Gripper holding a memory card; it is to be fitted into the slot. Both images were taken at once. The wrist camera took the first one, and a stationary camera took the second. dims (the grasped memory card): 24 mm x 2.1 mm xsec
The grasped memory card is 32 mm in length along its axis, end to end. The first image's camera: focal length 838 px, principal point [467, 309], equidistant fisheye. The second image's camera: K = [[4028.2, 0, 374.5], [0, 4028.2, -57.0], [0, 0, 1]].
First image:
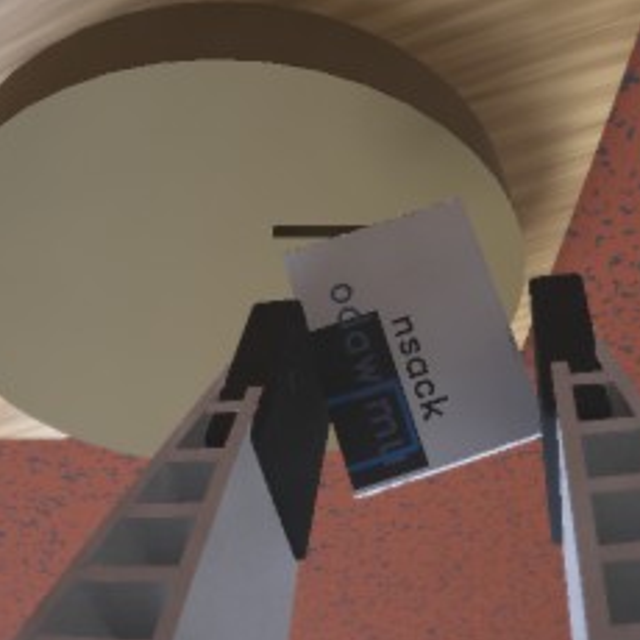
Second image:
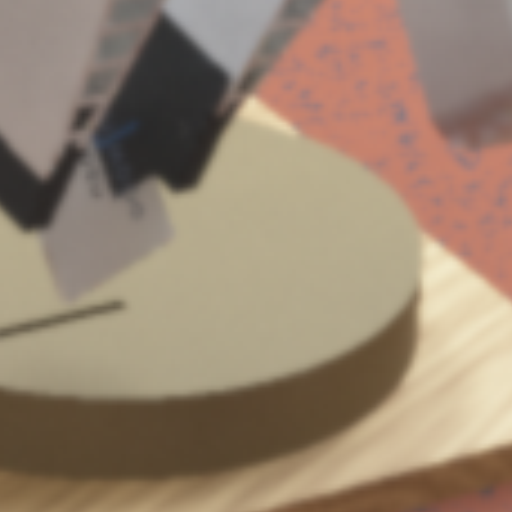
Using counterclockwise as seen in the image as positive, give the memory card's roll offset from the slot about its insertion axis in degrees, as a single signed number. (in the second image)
14.9
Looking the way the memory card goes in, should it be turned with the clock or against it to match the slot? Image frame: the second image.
With it
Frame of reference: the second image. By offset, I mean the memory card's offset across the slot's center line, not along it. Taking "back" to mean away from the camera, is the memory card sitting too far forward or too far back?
too far forward
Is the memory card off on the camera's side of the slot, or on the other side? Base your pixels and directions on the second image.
the camera's side
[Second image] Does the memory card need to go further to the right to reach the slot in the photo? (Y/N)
N
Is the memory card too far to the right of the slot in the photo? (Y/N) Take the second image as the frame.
Y
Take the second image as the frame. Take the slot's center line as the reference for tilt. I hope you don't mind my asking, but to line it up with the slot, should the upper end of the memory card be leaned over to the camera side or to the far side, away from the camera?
Camera side
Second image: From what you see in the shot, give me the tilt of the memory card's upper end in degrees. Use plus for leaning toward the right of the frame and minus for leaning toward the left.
-19.9°
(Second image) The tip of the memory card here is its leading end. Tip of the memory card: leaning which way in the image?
Right
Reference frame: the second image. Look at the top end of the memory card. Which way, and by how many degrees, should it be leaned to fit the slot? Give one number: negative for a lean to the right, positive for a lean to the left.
-19.9°
